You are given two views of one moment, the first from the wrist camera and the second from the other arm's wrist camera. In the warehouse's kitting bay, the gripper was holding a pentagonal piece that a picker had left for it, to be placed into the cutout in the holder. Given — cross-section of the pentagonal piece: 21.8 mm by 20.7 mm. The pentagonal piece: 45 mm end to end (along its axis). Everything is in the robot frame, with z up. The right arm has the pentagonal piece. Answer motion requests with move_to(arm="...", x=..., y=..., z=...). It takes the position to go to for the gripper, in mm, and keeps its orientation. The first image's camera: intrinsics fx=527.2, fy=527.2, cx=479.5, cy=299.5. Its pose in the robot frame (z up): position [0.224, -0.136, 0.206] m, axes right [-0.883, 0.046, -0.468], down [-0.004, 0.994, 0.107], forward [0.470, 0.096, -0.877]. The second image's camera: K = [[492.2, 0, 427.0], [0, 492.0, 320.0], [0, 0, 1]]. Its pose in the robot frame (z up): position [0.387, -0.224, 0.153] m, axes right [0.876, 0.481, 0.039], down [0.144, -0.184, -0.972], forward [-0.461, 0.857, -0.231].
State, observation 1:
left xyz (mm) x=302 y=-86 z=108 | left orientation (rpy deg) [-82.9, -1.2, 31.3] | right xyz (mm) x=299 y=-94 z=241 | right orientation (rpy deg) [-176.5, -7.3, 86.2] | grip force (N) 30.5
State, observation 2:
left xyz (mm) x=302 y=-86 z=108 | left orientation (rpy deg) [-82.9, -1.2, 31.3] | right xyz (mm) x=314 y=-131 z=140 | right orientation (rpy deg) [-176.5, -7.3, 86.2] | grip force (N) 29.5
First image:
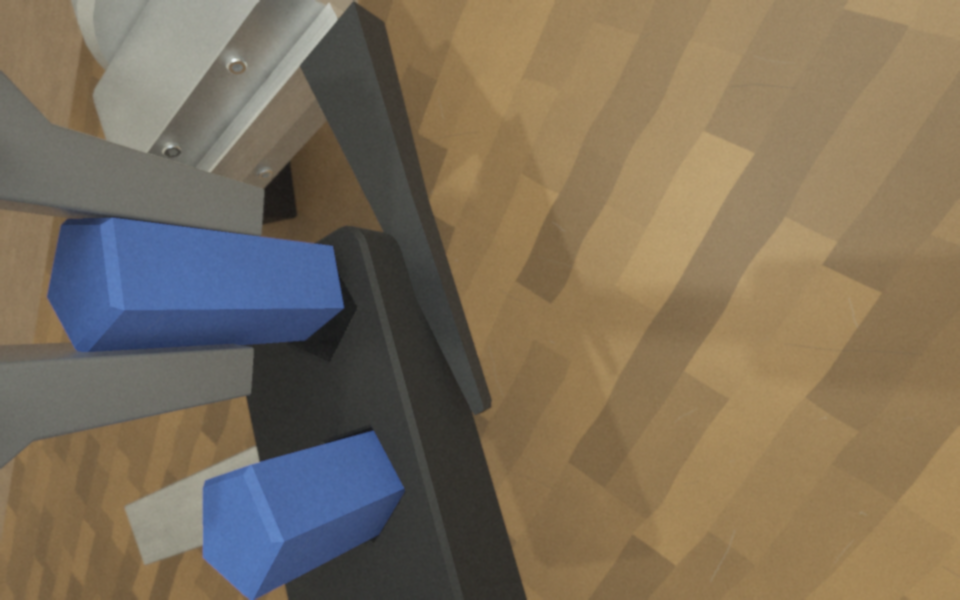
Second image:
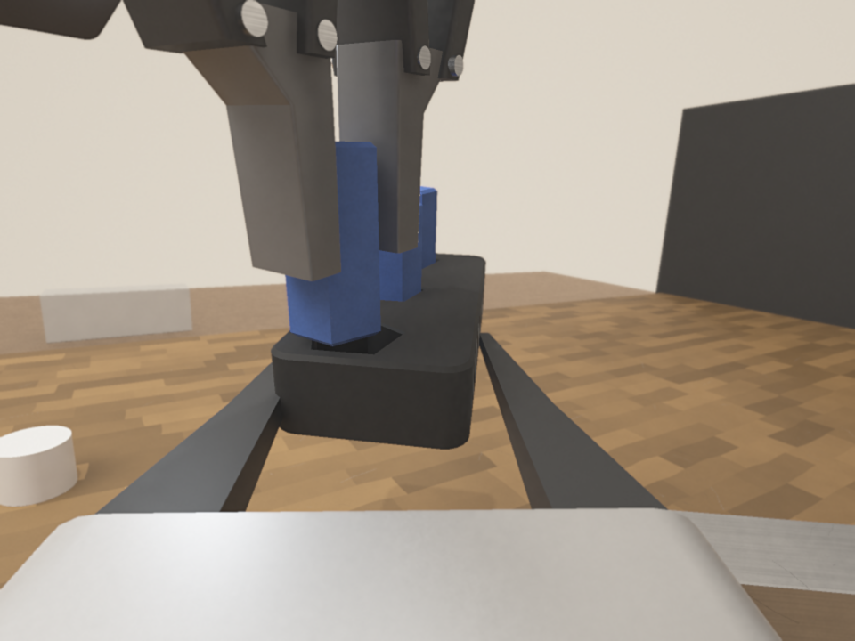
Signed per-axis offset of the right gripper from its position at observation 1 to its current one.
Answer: x=15 y=-37 z=-101
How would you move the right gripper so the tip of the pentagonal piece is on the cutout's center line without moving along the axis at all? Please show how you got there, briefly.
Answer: Now at x=314 y=-131 z=140
Move by x=2 y=5 z=1
x: 314 + 2 = 316
y: -131 + 5 = -126
z: 140 + 1 = 141
Answer: move_to(arm="right", x=316, y=-126, z=141)
